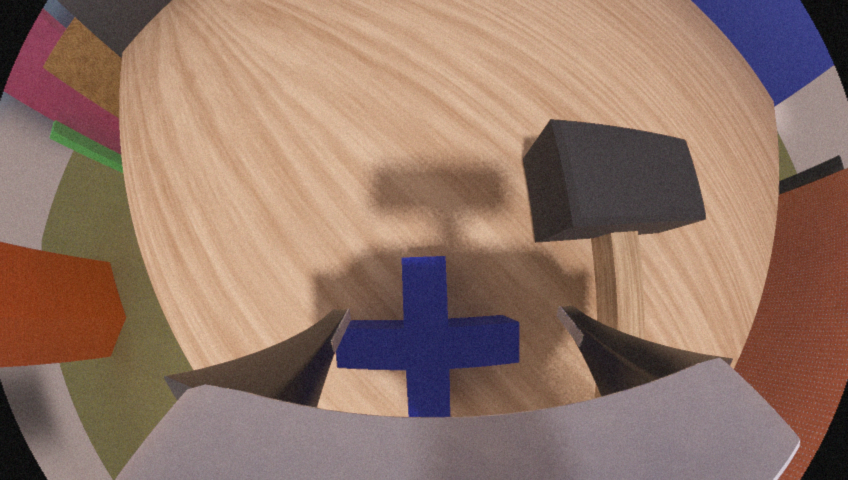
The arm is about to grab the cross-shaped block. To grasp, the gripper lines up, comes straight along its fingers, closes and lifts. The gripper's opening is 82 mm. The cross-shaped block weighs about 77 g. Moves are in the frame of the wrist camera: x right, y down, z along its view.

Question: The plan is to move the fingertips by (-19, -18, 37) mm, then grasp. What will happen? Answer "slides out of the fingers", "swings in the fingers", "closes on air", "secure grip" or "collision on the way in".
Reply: secure grip

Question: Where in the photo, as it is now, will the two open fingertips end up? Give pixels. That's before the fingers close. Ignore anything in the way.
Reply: (333, 260) and (492, 260)
